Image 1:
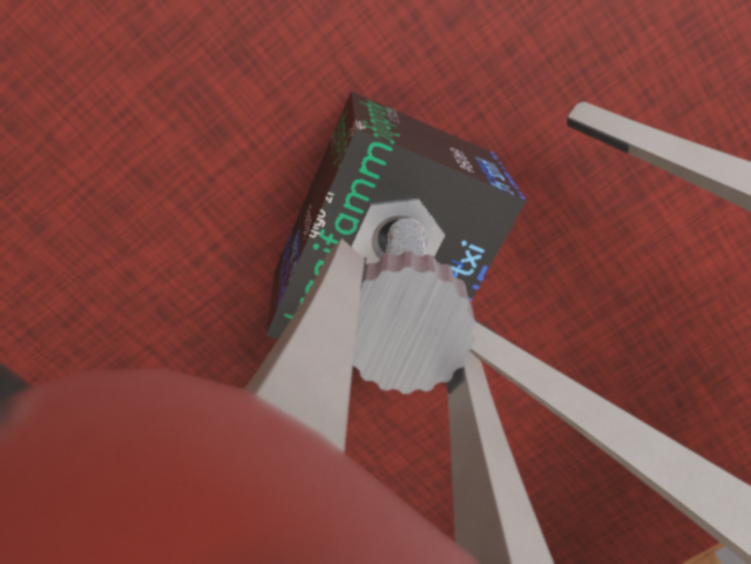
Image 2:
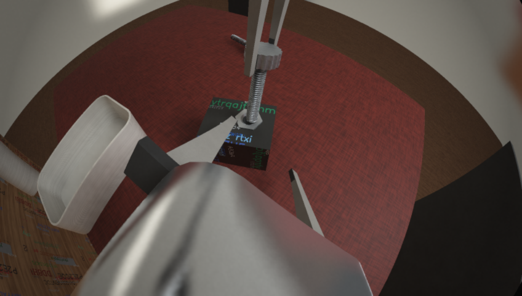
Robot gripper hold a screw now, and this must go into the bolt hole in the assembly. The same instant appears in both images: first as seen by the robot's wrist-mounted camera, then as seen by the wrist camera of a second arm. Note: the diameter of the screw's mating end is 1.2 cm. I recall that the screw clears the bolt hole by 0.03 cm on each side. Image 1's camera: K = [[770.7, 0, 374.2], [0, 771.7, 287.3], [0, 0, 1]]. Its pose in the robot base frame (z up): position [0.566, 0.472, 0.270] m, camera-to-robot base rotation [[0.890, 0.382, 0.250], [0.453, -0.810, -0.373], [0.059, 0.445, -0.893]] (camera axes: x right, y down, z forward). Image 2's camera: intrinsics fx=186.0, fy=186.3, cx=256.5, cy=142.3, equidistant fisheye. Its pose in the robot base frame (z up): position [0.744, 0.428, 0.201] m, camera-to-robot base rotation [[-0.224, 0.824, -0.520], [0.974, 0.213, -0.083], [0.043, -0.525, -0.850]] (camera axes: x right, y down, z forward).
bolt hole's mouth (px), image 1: (398, 241)
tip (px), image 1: (407, 236)
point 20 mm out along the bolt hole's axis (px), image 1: (404, 268)
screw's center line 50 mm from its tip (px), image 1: (407, 291)
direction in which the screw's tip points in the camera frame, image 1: [0.04, -0.33, 0.94]
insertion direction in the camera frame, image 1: [-0.06, -0.45, 0.89]
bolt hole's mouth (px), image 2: (248, 118)
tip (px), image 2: (251, 118)
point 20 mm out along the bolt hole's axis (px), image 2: (248, 105)
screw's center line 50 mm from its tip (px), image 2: (258, 76)
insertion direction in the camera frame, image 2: [-0.04, 0.53, 0.85]
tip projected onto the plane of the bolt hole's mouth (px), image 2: (251, 120)
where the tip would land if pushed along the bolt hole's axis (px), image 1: (406, 233)
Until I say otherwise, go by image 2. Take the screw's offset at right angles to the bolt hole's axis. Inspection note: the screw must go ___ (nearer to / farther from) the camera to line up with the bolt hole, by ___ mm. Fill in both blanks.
Farther from, 2 mm
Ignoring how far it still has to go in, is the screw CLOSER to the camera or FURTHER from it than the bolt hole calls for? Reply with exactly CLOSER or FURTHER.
CLOSER
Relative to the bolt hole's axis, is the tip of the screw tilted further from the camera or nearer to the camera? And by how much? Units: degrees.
nearer, 7°
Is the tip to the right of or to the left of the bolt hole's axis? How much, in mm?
right, 3 mm
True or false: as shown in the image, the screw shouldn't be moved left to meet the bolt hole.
False
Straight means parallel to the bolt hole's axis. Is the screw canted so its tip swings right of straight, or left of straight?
Left
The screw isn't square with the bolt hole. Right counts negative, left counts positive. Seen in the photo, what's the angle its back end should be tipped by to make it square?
6°
